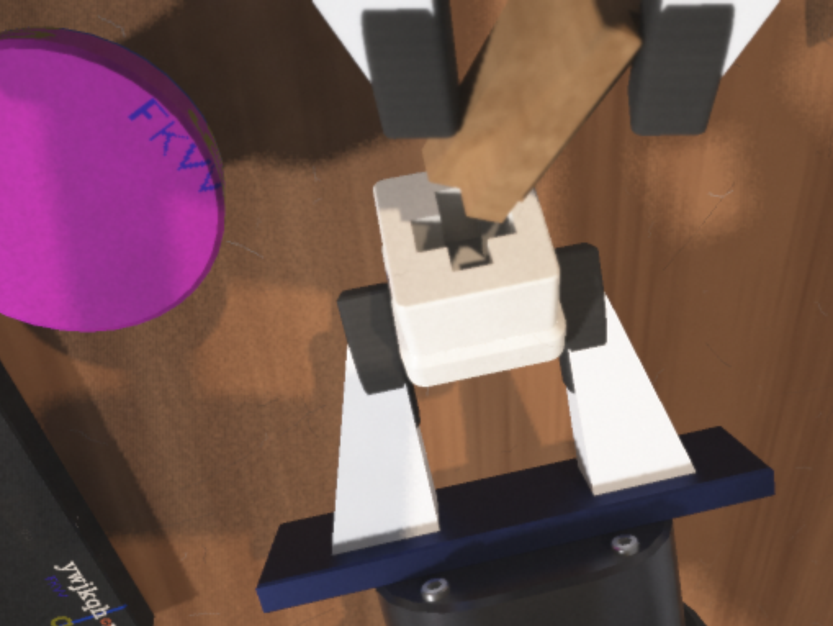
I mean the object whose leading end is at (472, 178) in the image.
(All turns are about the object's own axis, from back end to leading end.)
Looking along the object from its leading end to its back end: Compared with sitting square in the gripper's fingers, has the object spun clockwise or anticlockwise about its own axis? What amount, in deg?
15° clockwise
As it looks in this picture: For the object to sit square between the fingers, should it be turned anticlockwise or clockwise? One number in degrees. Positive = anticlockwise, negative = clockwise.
-15
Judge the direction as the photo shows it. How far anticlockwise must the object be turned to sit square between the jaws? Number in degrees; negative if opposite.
-15
